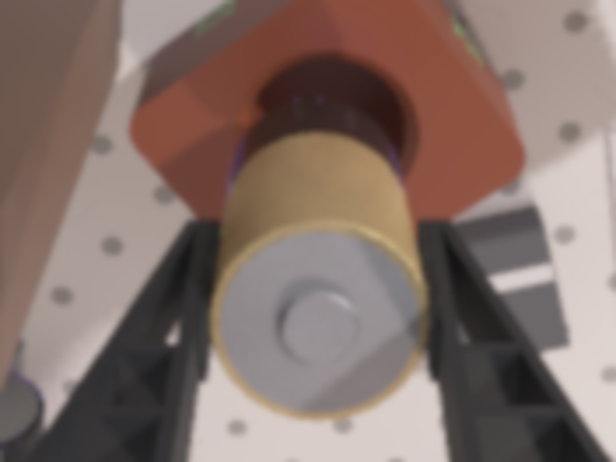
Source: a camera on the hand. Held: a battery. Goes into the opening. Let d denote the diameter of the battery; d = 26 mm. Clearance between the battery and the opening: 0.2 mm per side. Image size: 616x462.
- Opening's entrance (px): (326, 137)
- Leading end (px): (314, 178)
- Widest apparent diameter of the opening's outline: 161 px
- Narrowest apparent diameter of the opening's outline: 145 px
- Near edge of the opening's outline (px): (326, 62)
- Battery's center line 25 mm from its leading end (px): (316, 241)
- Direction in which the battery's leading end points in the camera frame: [-0.02, -0.27, 0.96]
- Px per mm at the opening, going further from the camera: 5.5
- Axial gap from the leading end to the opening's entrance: 11.9 mm
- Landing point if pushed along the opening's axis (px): (314, 144)
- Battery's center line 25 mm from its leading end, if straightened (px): (314, 262)
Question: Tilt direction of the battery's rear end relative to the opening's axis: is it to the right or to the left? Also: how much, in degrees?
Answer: 0.9 degrees right
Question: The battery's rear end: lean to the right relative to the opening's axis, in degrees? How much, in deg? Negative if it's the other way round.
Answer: 0.9
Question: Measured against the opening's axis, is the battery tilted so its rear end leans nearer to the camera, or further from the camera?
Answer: Nearer
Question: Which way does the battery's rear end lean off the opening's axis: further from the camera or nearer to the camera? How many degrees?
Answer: 7.3 degrees nearer
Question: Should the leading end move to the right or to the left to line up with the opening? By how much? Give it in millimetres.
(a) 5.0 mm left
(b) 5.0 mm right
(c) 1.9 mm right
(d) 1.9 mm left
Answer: c
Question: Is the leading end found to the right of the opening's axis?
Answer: No
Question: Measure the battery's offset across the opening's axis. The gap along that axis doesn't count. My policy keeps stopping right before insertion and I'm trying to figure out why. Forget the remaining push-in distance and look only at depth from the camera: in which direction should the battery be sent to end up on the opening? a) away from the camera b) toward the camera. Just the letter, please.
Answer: b
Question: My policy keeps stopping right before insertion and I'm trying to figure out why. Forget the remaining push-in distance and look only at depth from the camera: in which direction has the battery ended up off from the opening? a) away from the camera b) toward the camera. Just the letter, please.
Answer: a
